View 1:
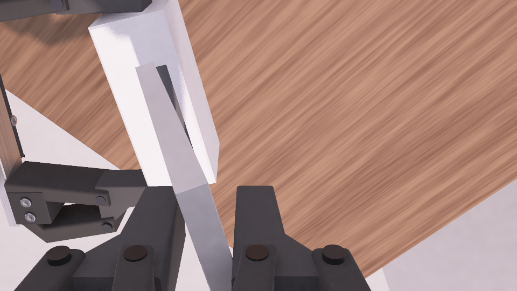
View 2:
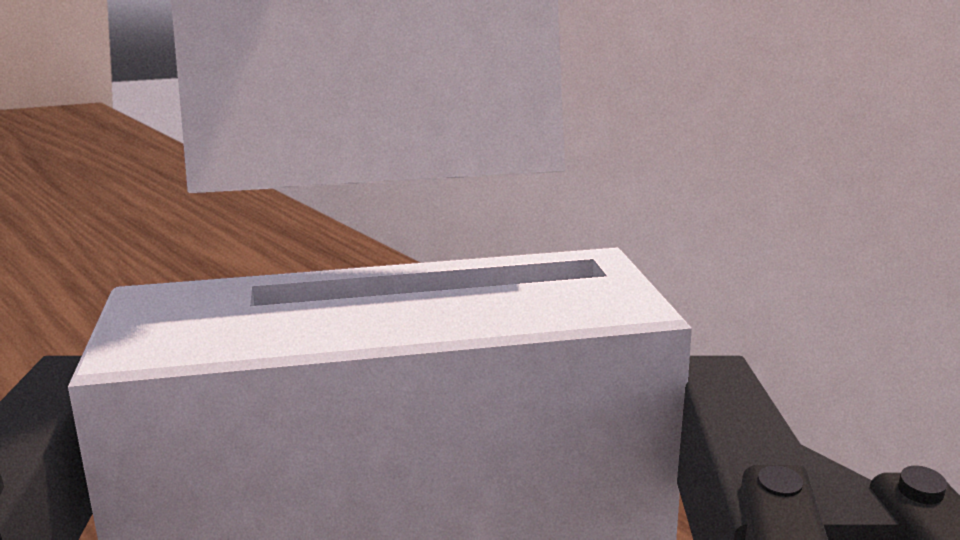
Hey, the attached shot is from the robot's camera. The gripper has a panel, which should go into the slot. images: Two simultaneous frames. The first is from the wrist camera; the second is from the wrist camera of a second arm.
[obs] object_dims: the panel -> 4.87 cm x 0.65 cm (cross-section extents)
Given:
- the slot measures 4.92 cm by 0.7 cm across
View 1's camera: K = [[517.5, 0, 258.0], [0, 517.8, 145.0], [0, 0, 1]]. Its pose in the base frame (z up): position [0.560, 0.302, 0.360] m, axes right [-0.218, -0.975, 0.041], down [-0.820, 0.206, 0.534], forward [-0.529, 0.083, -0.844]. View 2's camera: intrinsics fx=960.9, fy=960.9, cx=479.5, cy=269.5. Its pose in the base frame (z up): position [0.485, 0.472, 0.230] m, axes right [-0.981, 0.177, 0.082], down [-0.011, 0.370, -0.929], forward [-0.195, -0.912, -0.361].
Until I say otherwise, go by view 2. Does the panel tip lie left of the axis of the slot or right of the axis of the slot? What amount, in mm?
6.2 mm left
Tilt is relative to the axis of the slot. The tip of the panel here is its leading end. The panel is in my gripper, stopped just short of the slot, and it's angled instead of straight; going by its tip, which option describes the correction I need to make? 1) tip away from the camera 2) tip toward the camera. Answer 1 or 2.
1
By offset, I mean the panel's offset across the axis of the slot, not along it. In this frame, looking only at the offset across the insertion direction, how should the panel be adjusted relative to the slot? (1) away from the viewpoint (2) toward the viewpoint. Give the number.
1
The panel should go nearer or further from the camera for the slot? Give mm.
Further, 1.0 mm.
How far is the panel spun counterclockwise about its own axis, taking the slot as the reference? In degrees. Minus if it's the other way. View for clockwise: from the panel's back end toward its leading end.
0
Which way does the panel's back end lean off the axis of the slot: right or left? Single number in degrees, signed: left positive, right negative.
1
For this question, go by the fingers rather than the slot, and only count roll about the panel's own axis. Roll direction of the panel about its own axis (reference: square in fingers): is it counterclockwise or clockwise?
Counterclockwise
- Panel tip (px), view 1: (165, 126)
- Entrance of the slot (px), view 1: (176, 124)
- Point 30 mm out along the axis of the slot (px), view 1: (166, 160)
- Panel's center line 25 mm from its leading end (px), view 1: (175, 153)
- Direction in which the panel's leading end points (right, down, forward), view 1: [-0.29, -0.39, 0.88]
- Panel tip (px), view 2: (380, 182)
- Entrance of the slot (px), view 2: (430, 281)
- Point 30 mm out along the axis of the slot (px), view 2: (422, 65)
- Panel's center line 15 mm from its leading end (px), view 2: (373, 67)
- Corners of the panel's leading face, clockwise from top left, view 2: (187, 193), (193, 192), (552, 172), (565, 172)
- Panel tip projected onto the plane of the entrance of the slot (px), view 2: (386, 286)
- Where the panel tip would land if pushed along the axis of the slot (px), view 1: (170, 110)
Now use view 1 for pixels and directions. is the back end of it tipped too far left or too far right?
right
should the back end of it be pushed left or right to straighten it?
left
